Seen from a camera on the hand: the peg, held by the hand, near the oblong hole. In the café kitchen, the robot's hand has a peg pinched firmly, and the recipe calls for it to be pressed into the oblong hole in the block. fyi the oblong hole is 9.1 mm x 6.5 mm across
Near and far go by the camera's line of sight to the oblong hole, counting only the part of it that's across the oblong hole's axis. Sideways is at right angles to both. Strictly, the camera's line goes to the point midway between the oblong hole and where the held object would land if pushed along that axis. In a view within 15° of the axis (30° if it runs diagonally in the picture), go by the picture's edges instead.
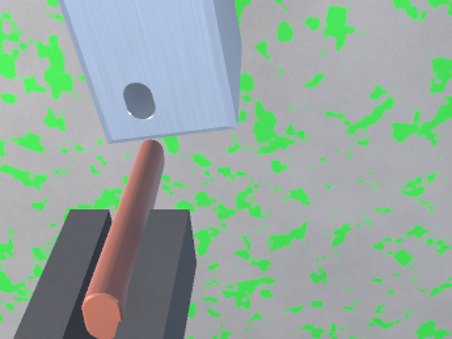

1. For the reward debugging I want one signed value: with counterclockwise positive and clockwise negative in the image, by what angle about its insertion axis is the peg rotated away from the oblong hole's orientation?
-6°
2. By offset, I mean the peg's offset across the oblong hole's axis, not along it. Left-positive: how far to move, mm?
6.0 mm
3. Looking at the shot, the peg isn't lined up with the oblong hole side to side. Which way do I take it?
Left
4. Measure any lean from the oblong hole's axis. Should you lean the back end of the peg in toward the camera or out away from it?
away
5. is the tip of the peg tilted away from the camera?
yes
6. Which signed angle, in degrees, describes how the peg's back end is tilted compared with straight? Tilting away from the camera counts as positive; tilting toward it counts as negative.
-12°
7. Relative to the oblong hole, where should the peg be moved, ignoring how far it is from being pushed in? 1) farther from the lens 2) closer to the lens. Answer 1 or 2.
2
